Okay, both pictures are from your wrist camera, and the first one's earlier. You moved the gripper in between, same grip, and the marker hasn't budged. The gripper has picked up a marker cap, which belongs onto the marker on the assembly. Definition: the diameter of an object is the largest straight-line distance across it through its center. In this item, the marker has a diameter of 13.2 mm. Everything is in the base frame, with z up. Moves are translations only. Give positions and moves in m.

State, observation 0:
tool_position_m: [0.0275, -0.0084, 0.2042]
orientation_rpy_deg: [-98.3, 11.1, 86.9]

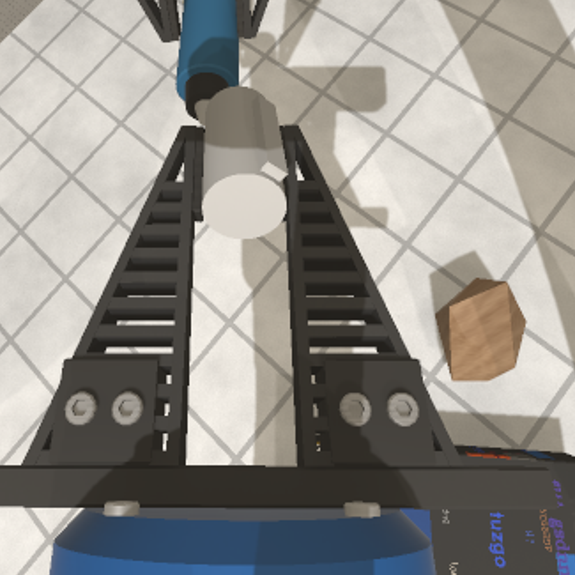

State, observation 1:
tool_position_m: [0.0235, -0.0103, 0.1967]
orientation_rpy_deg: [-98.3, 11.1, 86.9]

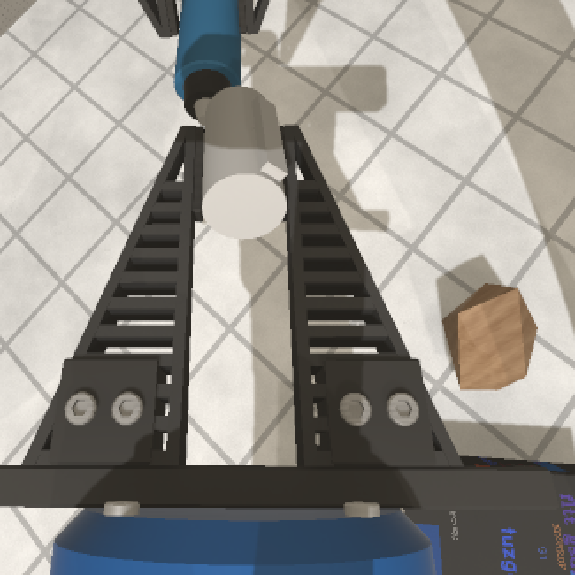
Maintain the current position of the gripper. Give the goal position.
[0.0235, -0.0103, 0.1967]
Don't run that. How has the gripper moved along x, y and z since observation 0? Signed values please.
[-0.0040, -0.0019, -0.0075]
